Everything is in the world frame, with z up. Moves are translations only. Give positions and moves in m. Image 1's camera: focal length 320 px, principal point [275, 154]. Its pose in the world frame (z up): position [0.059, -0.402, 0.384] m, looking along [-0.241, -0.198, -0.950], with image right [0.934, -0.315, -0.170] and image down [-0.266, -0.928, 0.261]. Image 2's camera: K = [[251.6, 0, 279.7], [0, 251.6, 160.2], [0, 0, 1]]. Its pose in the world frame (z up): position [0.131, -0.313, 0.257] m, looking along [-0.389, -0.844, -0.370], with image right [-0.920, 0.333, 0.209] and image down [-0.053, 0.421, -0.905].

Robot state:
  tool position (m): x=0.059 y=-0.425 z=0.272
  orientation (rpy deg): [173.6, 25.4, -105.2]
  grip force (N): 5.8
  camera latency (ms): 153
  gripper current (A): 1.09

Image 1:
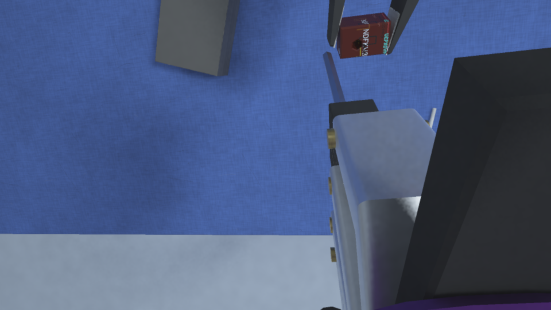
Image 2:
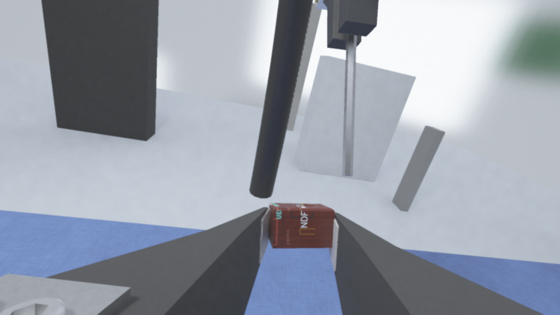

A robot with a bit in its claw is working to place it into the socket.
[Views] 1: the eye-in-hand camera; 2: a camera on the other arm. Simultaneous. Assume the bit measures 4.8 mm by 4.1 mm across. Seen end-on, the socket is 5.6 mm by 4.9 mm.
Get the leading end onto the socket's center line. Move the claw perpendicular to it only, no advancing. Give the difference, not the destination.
x=0.016 y=-0.006 z=-0.003

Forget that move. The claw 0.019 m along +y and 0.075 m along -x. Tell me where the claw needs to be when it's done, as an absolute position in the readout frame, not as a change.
x=-0.016 y=-0.406 z=0.272
